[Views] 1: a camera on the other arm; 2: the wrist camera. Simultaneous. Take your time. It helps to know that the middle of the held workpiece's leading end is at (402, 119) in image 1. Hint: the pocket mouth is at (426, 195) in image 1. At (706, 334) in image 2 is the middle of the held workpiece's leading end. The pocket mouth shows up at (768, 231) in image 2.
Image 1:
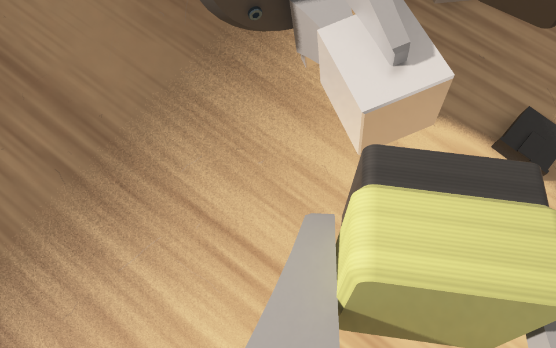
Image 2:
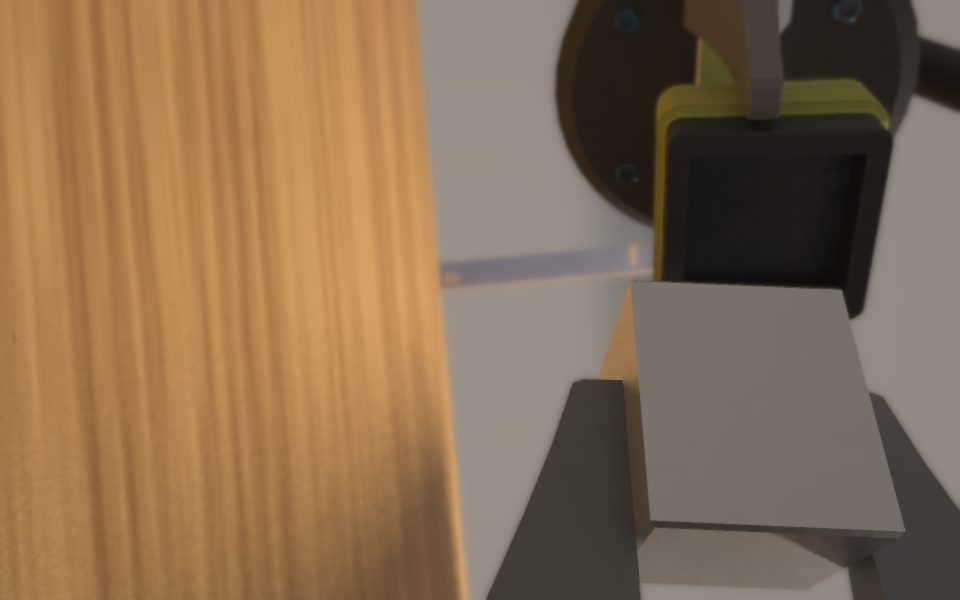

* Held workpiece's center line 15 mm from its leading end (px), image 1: (375, 73)
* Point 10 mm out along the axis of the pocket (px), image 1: (424, 153)
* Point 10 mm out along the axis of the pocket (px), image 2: (777, 261)
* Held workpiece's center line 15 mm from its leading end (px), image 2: (723, 454)
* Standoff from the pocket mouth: 26.7 mm
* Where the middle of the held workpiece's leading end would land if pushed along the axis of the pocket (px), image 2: (697, 242)
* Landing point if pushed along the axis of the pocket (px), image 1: (404, 216)
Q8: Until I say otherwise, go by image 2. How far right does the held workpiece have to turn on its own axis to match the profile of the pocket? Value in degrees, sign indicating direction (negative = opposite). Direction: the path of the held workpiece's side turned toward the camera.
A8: -10
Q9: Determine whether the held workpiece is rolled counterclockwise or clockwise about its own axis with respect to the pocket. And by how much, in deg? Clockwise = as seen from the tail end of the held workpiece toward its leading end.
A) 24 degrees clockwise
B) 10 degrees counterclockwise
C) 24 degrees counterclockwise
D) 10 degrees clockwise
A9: D
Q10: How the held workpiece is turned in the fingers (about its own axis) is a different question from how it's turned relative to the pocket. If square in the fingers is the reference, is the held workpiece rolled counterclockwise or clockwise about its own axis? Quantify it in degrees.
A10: 0 degrees
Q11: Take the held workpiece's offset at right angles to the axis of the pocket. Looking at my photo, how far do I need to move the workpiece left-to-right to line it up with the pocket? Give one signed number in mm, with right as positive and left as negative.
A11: +9.9 mm
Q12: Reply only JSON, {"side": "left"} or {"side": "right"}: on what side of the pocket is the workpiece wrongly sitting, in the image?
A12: {"side": "left"}
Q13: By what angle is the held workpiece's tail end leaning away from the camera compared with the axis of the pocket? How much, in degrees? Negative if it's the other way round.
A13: 29
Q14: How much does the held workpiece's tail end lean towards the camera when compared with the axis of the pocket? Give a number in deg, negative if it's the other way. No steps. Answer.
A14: -29
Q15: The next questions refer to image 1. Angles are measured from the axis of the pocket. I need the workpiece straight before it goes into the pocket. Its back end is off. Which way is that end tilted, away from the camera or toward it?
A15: Toward the camera.
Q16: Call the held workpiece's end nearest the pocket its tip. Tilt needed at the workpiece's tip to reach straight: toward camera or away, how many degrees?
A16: Toward, 15°
